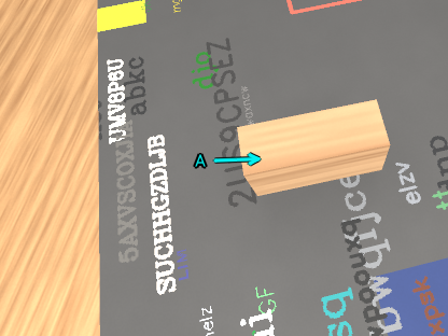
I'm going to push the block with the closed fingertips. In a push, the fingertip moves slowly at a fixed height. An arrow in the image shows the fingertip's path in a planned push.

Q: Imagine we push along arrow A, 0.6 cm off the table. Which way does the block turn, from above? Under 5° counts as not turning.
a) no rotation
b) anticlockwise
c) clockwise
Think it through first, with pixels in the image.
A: The push goes from (215, 160) to (258, 158).
In the image, it goes mostly right.
The center of mass is at (314, 150). Projected to the push's height, it's at (315, 157).
The push's line passes through the center of mass.
Pushing right, through the center of mass, slides it with almost no turn.
Answer: a
